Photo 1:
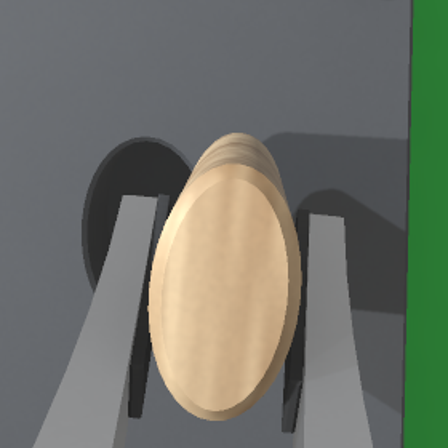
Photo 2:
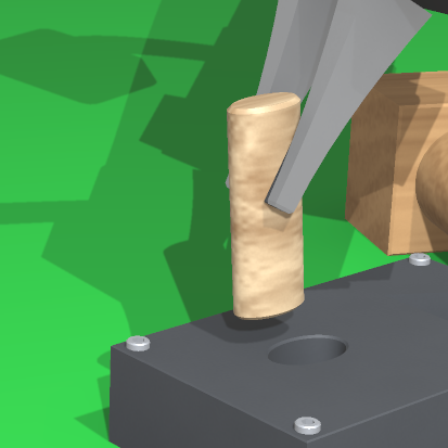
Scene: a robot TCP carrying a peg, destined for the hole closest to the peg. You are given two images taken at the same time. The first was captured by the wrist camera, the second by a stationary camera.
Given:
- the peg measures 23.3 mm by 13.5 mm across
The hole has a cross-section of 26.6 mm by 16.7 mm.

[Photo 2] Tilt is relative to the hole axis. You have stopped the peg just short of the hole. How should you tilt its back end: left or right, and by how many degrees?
Right, 4°
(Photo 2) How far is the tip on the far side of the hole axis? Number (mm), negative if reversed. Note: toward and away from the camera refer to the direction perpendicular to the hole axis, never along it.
+5.8
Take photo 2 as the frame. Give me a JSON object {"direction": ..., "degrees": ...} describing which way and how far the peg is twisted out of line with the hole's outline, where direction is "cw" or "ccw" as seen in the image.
{"direction": "cw", "degrees": 6}
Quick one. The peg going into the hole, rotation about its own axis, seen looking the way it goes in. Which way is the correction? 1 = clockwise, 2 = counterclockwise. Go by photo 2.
2
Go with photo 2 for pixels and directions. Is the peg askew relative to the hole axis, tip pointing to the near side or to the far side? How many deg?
Far side, 1°
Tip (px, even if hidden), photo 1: (232, 220)
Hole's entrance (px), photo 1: (147, 237)
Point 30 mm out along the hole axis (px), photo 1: (118, 283)
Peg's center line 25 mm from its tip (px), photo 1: (230, 244)
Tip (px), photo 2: (269, 309)
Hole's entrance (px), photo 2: (307, 349)
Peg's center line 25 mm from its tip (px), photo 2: (266, 226)
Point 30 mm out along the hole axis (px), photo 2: (313, 250)
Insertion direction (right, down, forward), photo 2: [-0.04, 0.92, 0.38]
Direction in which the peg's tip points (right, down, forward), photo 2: [0.04, 0.92, 0.39]
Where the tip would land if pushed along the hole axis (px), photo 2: (267, 339)
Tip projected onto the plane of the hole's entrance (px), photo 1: (236, 209)
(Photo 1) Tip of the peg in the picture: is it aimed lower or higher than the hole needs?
lower
